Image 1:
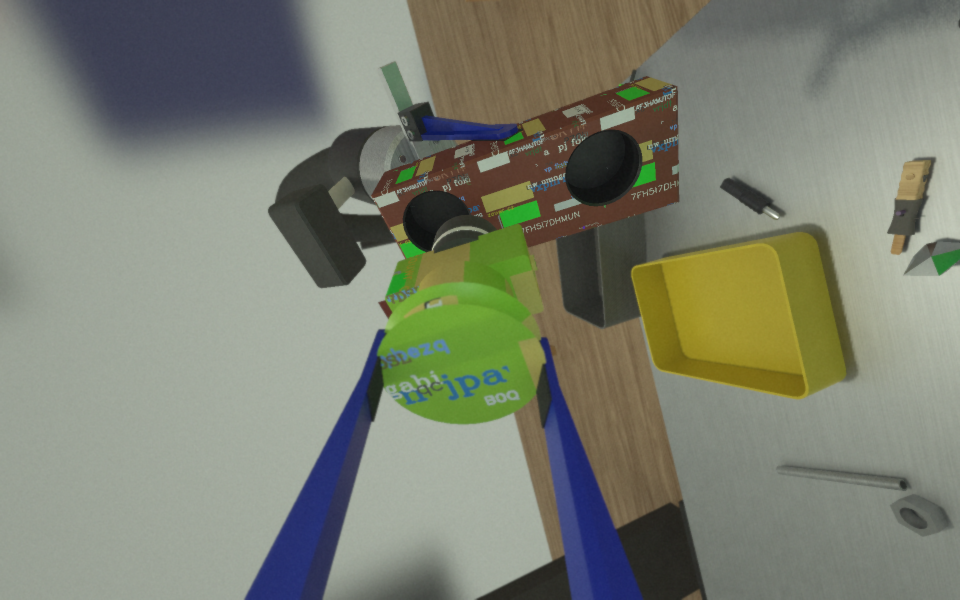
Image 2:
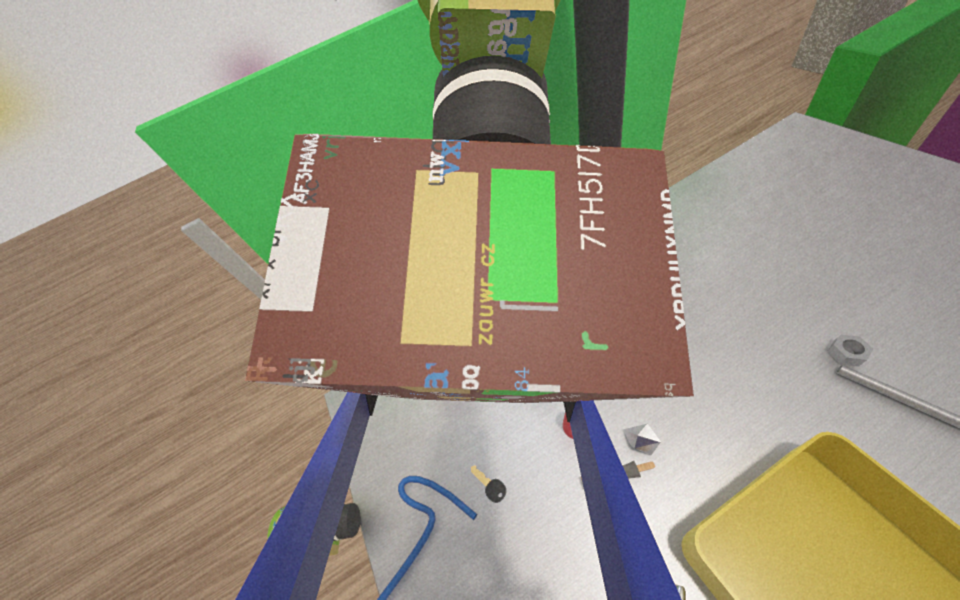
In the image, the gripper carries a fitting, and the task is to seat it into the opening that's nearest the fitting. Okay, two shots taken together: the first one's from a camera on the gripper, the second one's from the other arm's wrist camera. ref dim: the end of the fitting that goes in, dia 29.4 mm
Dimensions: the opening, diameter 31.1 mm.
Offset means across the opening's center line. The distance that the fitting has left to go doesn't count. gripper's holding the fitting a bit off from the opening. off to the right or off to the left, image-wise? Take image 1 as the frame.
to the right

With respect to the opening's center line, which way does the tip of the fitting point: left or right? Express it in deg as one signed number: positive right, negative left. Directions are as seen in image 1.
+1

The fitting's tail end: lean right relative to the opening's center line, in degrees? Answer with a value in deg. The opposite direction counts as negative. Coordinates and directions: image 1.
-1

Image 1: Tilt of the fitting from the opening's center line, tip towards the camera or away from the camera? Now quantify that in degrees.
Away, 2 degrees

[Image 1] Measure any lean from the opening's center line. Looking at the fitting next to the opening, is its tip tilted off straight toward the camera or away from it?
Its tip is tilted off away from the camera.
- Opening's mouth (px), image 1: x=437, y=224
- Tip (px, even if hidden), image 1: x=468, y=245
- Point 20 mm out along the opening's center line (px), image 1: x=434, y=245
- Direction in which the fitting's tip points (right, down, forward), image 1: [0.00, -0.58, 0.81]
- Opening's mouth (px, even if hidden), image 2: x=466, y=218
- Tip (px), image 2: x=491, y=172
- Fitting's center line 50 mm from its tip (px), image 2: x=489, y=18
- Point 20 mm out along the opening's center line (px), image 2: x=470, y=132
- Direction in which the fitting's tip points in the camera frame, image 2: [0.00, 0.96, -0.27]
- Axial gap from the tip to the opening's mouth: 0.0200 m
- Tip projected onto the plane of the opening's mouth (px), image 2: x=489, y=247
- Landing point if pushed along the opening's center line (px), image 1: x=468, y=225

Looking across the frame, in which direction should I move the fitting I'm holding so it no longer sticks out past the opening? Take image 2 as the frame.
To the left.

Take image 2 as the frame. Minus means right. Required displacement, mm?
5.0 mm
